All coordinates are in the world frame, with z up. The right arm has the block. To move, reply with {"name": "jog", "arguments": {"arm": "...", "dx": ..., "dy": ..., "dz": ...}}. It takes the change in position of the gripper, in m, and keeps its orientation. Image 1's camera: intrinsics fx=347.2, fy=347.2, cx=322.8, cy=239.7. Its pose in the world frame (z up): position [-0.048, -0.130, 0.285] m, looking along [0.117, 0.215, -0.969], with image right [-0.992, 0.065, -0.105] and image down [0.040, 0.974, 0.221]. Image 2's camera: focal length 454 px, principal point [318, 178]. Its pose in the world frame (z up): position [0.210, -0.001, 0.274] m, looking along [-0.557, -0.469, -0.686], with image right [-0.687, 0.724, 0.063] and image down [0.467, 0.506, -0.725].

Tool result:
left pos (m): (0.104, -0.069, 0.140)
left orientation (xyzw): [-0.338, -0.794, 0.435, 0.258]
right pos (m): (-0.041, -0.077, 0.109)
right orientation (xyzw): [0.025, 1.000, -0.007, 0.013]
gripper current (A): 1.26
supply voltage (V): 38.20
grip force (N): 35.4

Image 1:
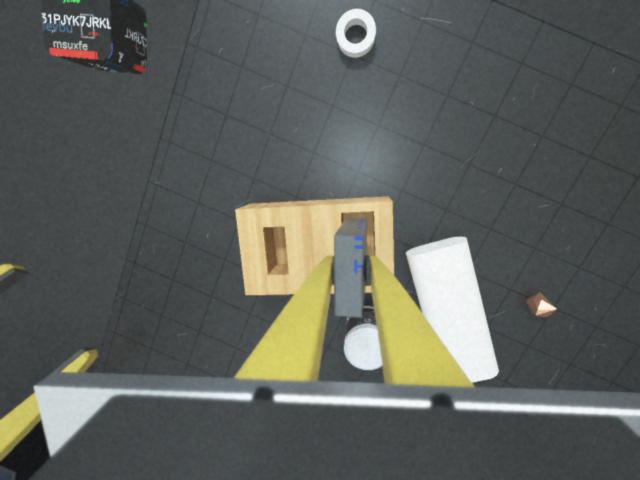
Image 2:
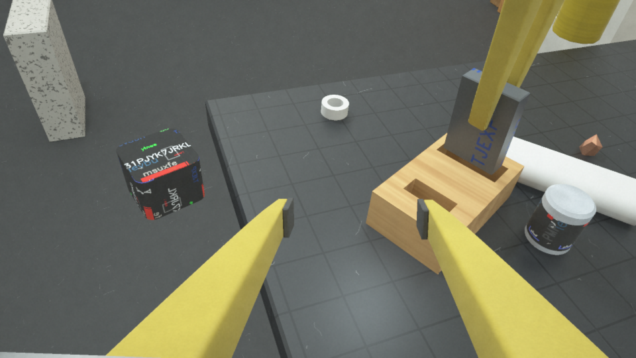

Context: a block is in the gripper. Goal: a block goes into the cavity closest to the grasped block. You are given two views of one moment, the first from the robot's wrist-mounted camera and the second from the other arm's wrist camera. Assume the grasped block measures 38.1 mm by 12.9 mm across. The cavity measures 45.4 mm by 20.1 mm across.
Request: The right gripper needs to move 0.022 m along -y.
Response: {"name": "jog", "arguments": {"arm": "right", "dx": 0.000, "dy": -0.022, "dz": 0.000}}
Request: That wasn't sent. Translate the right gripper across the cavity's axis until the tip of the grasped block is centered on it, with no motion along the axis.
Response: {"name": "jog", "arguments": {"arm": "right", "dx": -0.002, "dy": 0.000, "dz": 0.000}}
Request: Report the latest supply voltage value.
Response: 38.20 V
